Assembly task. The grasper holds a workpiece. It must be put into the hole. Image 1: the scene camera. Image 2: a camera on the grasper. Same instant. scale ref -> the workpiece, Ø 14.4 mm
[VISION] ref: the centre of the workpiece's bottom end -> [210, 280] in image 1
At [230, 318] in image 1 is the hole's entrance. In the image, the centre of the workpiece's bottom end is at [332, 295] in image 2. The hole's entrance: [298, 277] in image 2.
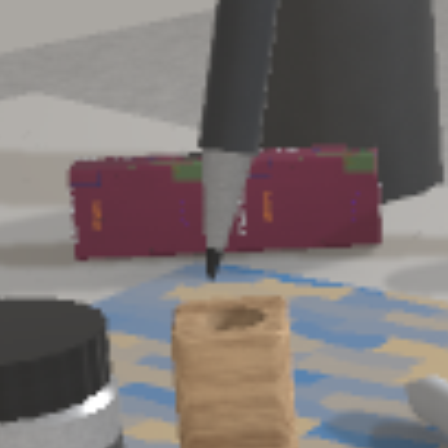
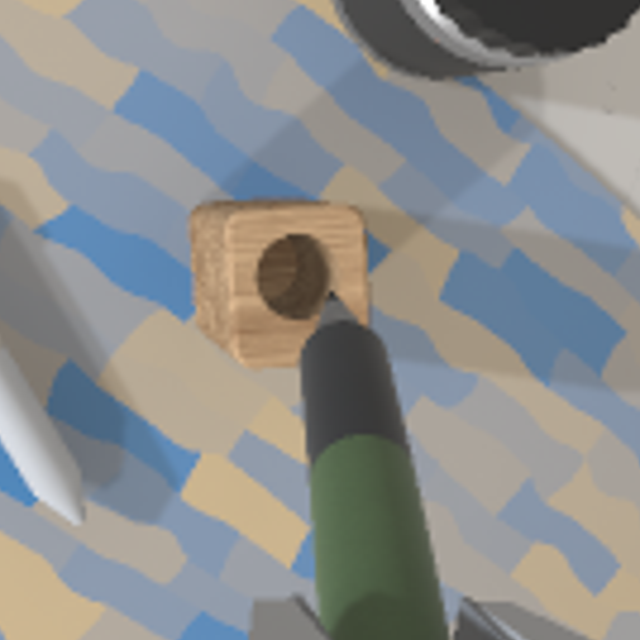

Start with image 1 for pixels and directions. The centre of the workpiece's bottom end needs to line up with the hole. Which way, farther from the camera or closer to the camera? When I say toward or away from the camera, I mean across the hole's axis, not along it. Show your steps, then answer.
Image 1: leading end at [210, 280], hole at [230, 318]
Image 2: leading end at [332, 295], hole at [298, 277]
Let g be the gap along the axis, d the offset away from image 1's camera, and s the offset to the right in image 1
s ≈ -4.0 mm
In image 1 it looks 9.1 mm out along the axis: 0.95 g + 0.31 d = 9.1
In image 2 it looks 1.1 mm across the axis (down is positive): 0.9 d + 0.43 s = 1.1
Solving: g = 8.6 mm, d = 3.1 mm
Answer: Closer
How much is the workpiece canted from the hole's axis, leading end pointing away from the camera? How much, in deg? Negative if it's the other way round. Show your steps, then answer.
If it were straight, the workpiece would be seen about 73° from end-on
It's seen about 87° from end-on
Its back end leans 87 - 73 = 14° farther from the camera, so its leading end points closer to the camera
Answer: -14
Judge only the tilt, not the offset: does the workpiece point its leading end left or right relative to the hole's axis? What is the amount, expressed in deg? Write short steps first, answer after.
Leading end at [210, 280]
50 mm back along its center line: [238, 70]
If it were straight, that would be at [194, 73]
The difference has a component of 44.8 px right
At about 4.32 px/mm, that's 44.8 / 4.32 = 10.4 mm
Its back end leans asin(10.4 / 50) = 12° that way, so its leading end points left
Answer: 12° left
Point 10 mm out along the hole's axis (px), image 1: [227, 277]
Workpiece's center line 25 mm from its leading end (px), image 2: [341, 349]
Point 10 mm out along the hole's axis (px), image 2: [311, 281]
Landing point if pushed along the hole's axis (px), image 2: [320, 291]
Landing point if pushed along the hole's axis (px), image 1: [213, 315]
